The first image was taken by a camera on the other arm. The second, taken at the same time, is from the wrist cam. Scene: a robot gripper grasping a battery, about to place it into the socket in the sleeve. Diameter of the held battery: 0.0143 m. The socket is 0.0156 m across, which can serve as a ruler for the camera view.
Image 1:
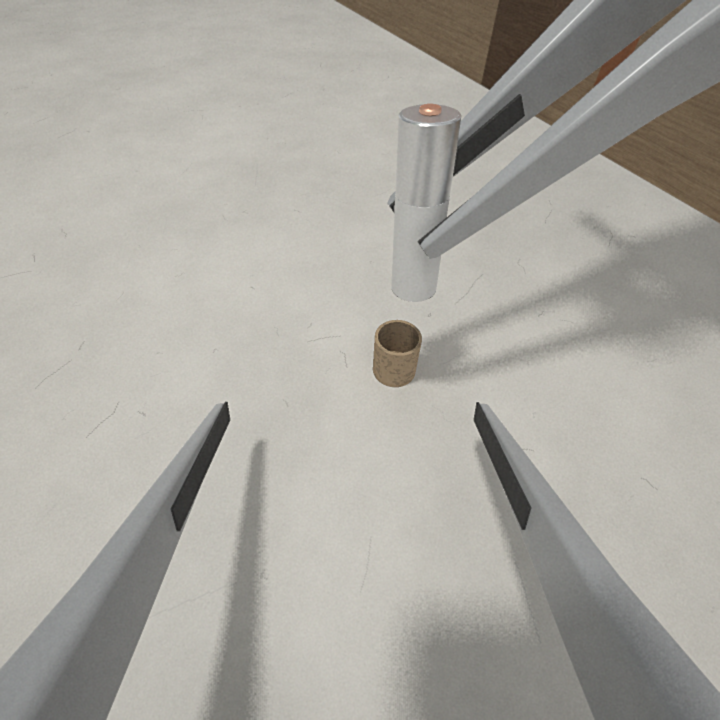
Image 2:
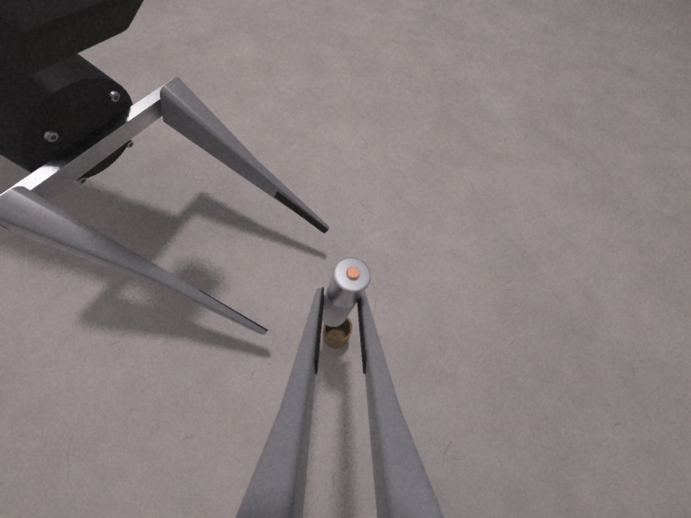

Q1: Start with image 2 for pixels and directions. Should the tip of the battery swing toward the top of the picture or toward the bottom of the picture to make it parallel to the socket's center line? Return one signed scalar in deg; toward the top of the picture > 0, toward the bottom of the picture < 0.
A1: 0
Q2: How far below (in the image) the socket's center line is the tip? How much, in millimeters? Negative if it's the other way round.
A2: 0.3
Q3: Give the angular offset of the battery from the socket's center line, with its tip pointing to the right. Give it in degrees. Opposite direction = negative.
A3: -5
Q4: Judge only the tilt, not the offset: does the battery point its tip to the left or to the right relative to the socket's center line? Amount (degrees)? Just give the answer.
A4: left, 5°
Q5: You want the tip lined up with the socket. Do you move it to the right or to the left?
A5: right
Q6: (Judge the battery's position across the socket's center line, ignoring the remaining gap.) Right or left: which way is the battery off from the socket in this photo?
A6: It's off to the left.
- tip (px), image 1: (413, 288)
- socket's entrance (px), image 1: (398, 337)
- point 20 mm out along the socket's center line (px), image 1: (403, 298)
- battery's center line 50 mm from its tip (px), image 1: (429, 113)
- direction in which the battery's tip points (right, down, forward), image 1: [0.02, 0.67, 0.74]
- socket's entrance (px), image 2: (337, 327)
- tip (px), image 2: (333, 313)
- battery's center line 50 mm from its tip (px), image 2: (352, 273)
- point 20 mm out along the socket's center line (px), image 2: (340, 317)
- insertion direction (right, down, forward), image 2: [-0.10, 0.47, 0.87]
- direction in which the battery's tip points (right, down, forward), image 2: [-0.18, 0.47, 0.87]
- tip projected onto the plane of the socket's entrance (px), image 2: (330, 327)
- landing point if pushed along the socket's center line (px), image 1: (404, 345)
